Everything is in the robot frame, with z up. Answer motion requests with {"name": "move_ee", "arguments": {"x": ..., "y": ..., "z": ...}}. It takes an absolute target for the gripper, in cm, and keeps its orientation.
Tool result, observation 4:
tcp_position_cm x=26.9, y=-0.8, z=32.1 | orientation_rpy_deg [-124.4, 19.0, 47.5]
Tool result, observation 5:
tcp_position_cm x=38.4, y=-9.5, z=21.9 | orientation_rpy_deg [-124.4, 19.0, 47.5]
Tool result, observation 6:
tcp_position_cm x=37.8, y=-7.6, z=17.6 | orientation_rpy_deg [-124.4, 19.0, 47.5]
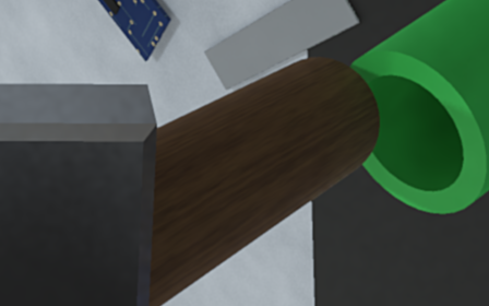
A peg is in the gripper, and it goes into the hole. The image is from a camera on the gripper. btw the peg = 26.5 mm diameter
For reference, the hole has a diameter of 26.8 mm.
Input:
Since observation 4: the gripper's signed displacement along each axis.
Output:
x=10.9, y=-6.8, z=-14.5

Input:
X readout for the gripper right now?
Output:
37.8

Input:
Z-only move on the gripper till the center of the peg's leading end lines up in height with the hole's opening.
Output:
{"name": "move_ee", "arguments": {"x": 37.8, "y": -7.6, "z": 17.0}}
